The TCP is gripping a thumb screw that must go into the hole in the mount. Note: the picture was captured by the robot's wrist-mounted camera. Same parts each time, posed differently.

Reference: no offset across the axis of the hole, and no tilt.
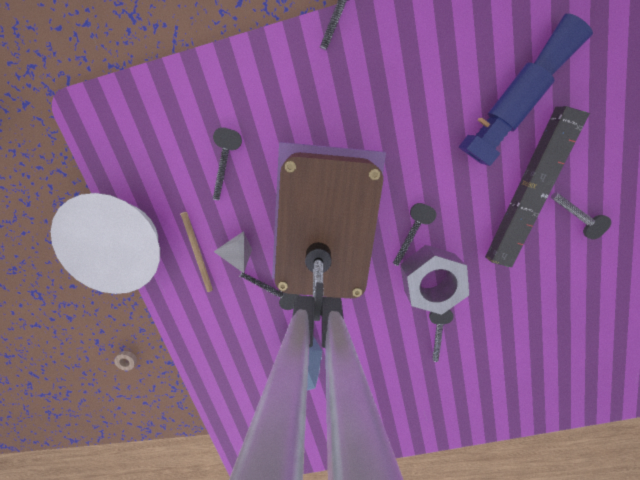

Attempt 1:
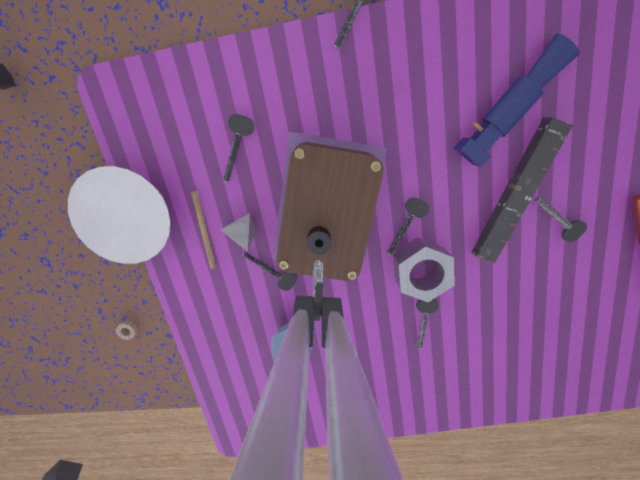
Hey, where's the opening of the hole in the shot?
[319, 243]

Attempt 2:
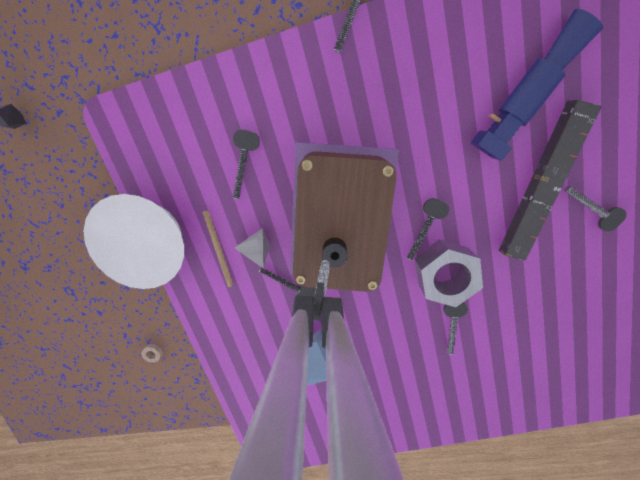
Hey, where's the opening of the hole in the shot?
[334, 256]

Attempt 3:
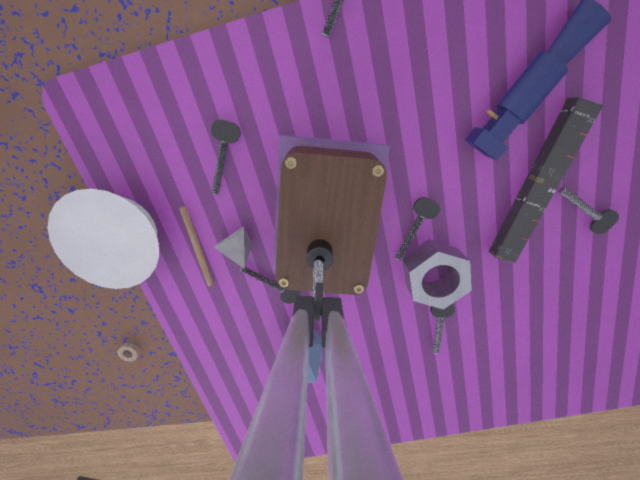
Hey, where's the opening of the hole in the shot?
[319, 260]

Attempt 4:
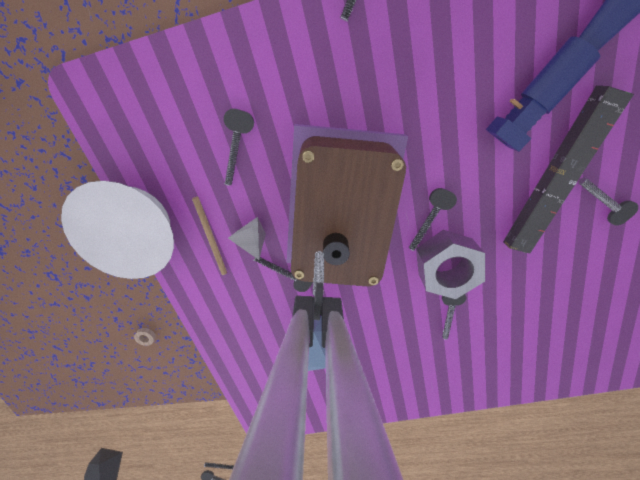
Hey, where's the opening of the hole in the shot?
[336, 254]

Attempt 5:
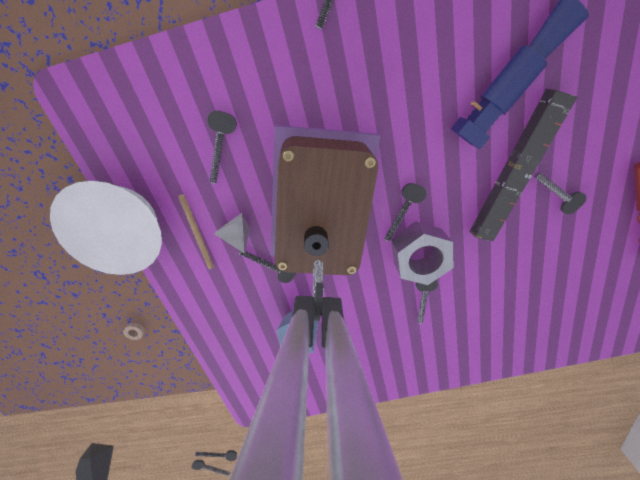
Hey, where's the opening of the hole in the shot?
[316, 245]

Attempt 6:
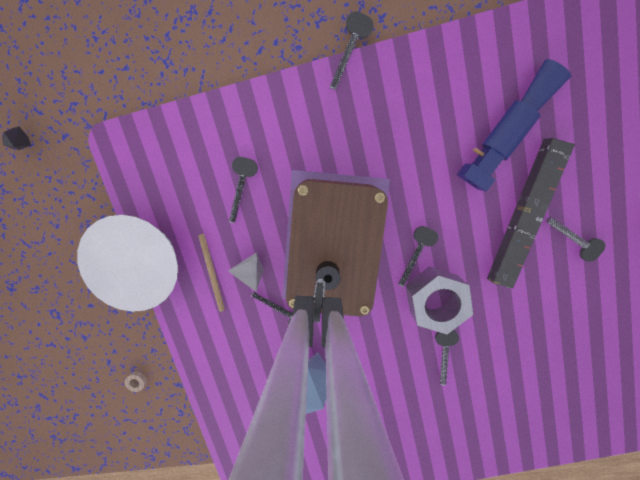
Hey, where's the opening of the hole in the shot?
[328, 278]

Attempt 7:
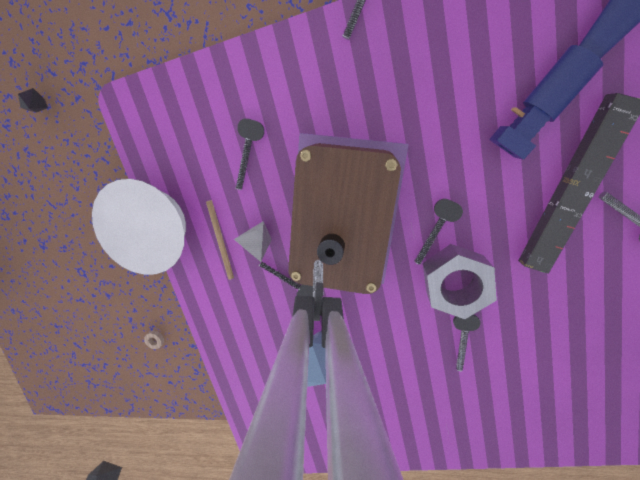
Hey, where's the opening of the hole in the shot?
[329, 252]
